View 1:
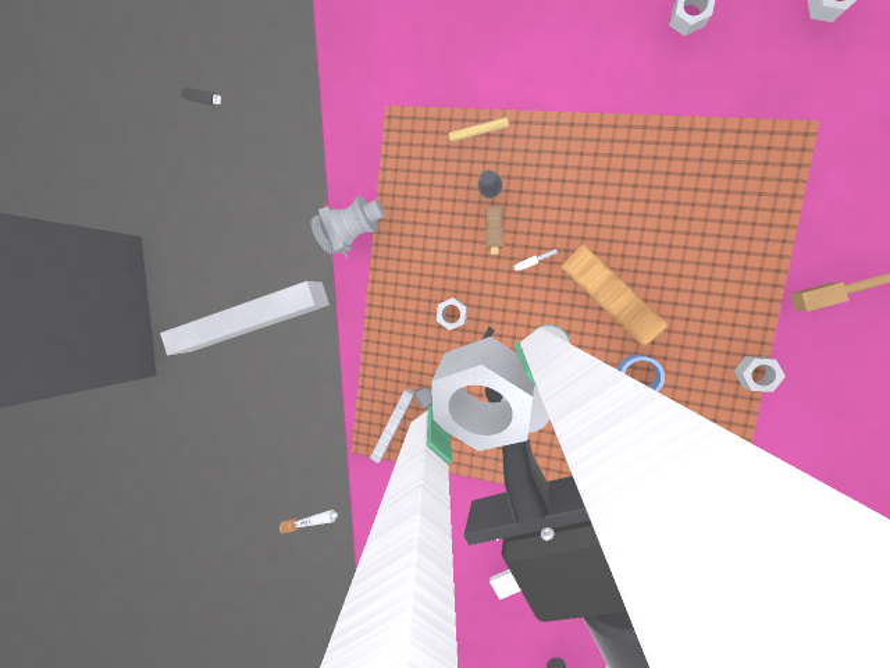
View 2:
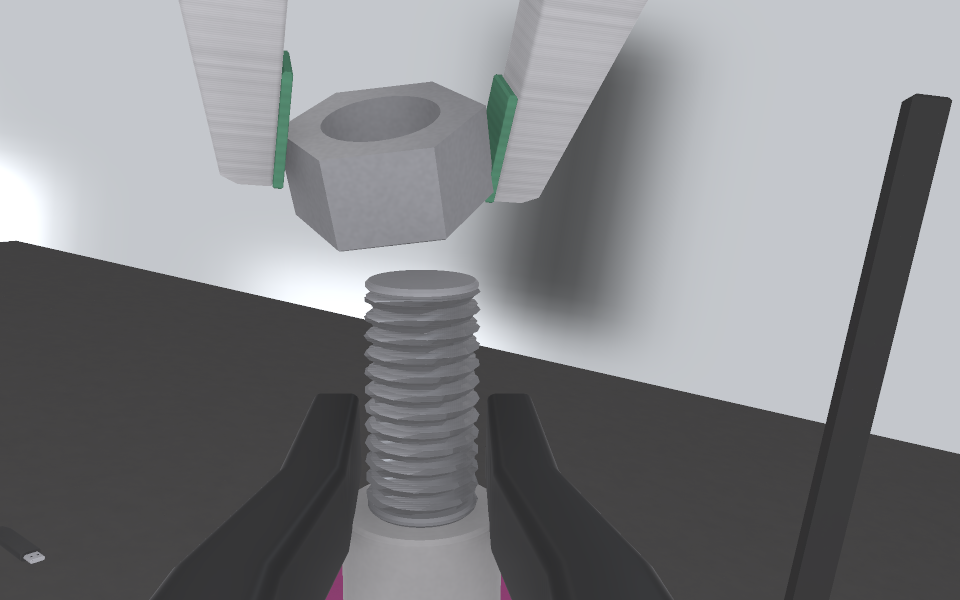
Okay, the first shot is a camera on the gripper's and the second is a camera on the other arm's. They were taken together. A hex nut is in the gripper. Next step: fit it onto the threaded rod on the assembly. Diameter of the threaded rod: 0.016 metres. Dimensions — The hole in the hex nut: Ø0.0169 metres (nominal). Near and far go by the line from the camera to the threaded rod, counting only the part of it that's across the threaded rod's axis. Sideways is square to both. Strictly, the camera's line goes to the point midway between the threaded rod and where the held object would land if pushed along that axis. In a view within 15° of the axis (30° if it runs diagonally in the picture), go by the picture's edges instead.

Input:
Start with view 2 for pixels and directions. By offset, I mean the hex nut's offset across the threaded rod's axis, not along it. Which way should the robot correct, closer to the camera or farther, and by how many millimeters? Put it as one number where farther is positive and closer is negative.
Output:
-14.0 mm
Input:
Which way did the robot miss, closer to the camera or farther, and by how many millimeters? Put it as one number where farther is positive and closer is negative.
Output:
+14.0 mm
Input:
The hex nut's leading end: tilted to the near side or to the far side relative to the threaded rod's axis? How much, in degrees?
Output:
20° to the far side
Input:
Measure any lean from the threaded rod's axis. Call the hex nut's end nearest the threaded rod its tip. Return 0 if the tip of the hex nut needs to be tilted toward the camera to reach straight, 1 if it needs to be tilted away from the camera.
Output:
0
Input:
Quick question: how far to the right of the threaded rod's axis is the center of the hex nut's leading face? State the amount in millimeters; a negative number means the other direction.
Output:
-3.8
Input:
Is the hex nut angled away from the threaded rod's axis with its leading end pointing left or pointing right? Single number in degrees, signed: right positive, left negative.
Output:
8
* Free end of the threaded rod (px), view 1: (525, 409)
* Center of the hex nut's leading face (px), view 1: (488, 379)
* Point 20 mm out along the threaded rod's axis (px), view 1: (515, 435)
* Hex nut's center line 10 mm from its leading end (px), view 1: (482, 402)
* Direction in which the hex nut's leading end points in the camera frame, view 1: [0.26, -0.50, 0.82]
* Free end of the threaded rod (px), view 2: (422, 279)
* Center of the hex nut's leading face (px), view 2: (395, 204)
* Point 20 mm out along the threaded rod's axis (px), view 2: (422, 128)
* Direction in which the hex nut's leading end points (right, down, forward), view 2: [0.10, 0.84, 0.54]
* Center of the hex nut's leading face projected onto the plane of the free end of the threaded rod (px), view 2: (395, 262)
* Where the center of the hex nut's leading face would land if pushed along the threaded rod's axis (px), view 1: (494, 372)
